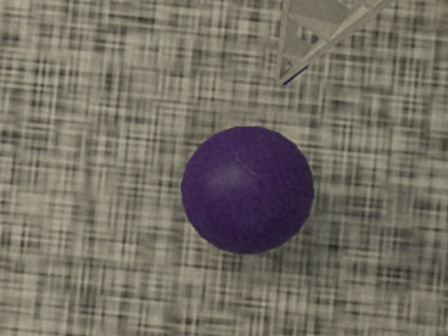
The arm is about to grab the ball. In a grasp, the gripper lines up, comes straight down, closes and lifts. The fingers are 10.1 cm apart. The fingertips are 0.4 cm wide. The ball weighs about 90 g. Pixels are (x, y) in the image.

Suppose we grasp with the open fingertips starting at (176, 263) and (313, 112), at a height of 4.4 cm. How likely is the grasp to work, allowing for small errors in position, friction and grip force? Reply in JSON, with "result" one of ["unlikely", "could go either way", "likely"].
{"result": "could go either way"}
